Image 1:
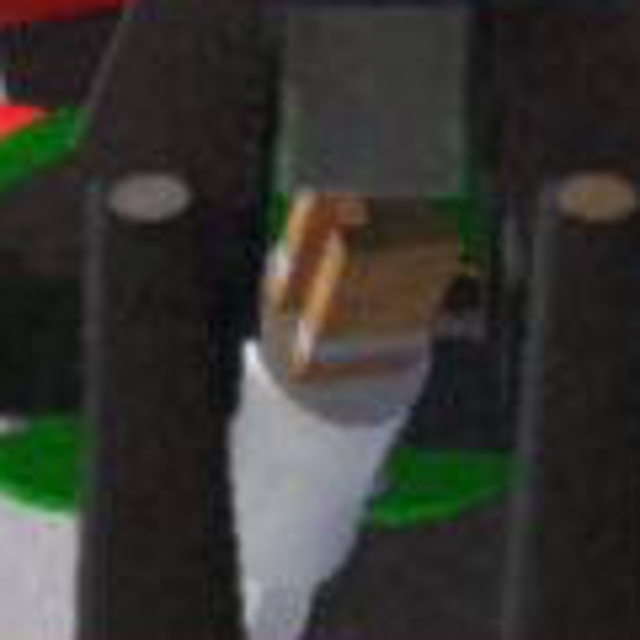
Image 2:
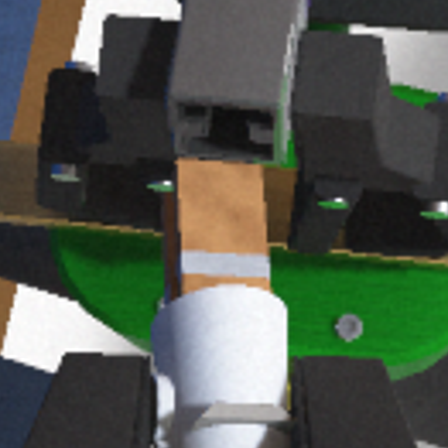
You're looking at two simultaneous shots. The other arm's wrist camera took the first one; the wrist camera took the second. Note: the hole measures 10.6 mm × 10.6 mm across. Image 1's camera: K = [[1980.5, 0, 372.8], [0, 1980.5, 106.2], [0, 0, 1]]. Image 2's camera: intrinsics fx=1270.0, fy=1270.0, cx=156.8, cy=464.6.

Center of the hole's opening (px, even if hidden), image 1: [373, 131]
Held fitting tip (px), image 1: [387, 197]
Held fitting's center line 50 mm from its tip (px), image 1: [278, 494]
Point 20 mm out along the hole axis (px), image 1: [373, 292]
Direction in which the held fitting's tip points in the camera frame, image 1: [0.21, -0.62, -0.76]
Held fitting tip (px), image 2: [209, 184]
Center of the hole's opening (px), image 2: [226, 132]
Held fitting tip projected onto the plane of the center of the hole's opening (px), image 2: [217, 136]
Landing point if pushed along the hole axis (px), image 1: [387, 141]
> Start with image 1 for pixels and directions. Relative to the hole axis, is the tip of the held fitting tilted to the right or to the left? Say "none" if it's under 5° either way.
Right
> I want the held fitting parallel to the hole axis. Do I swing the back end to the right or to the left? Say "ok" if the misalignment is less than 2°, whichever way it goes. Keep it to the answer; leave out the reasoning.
Right
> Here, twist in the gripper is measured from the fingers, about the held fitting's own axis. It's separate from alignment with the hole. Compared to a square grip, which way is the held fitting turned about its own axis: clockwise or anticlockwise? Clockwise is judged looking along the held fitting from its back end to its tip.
Clockwise
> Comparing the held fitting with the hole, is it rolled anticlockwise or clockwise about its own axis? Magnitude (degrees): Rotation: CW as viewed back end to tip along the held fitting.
Clockwise, 16°
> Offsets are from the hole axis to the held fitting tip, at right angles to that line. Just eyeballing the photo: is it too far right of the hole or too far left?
It's too far right.
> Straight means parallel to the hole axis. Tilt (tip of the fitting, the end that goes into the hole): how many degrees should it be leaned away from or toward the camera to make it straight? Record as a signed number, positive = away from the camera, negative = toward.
4°
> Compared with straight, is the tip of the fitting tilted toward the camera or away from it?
The tip is tilted 4° toward the camera.
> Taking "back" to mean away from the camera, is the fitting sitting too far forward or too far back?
too far forward
